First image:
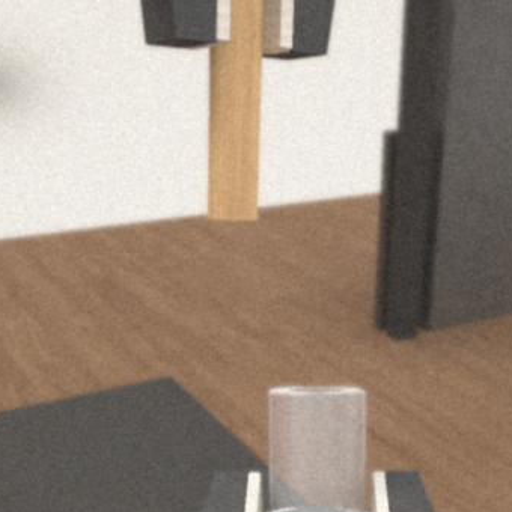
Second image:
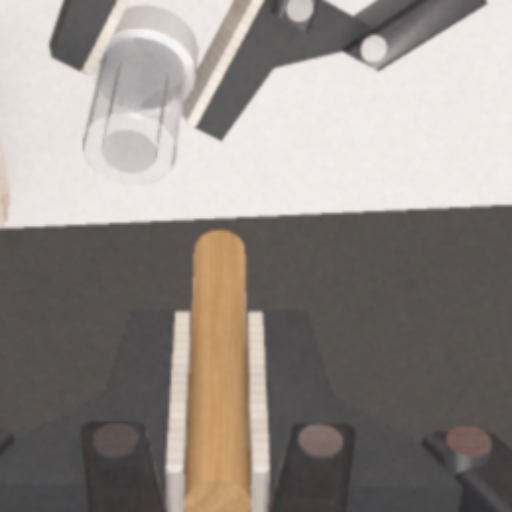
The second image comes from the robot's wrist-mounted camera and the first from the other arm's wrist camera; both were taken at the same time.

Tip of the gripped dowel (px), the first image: (232, 218)
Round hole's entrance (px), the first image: (317, 389)
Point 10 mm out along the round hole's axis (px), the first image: (317, 326)
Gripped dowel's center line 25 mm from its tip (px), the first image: (236, 23)
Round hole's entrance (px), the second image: (129, 151)
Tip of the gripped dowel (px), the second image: (219, 251)
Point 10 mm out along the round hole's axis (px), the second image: (121, 193)
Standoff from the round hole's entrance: 25.1 mm
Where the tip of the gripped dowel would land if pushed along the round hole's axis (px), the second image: (229, 137)
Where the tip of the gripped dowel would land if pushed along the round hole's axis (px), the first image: (234, 395)
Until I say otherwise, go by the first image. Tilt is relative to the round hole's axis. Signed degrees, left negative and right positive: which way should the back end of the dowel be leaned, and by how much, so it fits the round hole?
-2.5°
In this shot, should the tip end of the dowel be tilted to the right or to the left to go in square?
It should be tilted to the right.
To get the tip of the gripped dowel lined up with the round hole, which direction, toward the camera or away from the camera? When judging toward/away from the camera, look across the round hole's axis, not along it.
Away
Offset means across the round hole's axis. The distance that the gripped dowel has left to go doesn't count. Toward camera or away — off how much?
10.8 mm toward the camera.
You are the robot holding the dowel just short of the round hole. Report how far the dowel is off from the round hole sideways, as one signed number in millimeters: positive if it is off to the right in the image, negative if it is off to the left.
-12.5 mm
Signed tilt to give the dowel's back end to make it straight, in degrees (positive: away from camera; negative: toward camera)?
+11.6°
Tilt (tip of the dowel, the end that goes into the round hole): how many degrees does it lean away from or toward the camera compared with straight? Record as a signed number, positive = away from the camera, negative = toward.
11.6°
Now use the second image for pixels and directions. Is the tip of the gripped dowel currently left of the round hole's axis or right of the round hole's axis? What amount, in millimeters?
Right, 15.5 mm
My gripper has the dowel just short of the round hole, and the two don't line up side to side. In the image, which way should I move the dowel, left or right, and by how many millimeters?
Left, 15.5 mm
